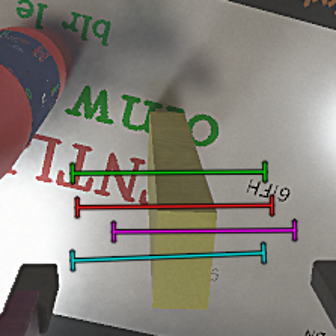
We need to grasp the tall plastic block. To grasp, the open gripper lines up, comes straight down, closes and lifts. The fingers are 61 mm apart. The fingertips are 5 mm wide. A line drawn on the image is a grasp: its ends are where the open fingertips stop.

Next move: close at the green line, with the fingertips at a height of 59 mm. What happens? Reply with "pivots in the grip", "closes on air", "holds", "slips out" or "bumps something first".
holds
